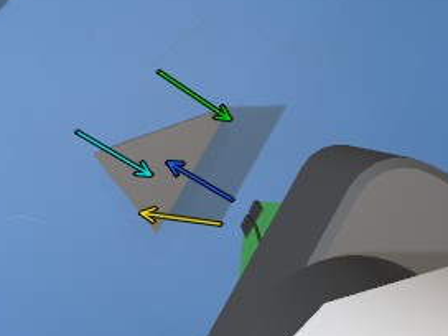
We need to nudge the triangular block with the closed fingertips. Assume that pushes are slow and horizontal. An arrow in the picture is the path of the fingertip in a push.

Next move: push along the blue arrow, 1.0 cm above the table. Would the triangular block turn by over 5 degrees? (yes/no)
no
